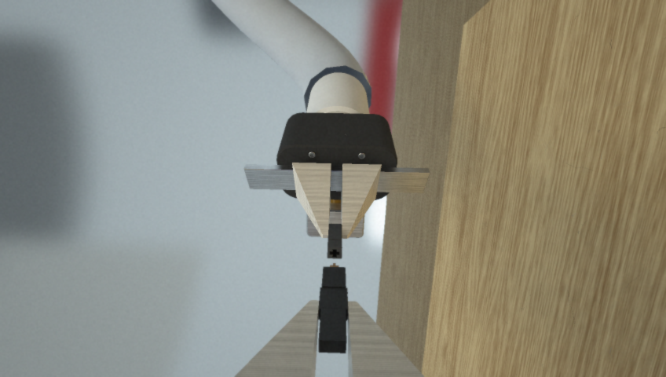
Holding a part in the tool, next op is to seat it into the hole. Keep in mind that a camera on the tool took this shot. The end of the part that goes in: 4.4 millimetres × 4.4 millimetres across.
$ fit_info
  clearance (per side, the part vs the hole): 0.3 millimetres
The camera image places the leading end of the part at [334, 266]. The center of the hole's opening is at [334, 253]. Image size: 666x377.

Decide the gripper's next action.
It's lined up and straight, so guide it straight in.
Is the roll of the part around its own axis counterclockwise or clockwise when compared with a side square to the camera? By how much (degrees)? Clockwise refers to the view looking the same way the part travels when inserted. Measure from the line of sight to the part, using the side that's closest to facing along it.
Can't tell exactly from this view: somewhere between 9° clockwise and 26° counterclockwise. I'd look again from closer, or from another side.
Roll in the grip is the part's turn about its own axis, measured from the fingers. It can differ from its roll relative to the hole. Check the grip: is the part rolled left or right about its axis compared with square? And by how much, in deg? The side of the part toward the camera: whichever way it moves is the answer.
Hard to tell from this view: probably between 29° left and 7° right. A closer look or another angle would help.
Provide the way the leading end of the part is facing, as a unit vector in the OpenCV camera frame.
[0.02, -0.43, 0.90]
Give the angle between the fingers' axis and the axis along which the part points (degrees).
0°
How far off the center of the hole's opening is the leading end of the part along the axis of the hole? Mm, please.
9.9 mm
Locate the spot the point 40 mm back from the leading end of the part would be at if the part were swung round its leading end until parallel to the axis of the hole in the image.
[332, 342]
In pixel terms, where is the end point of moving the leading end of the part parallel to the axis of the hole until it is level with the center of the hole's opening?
[334, 253]
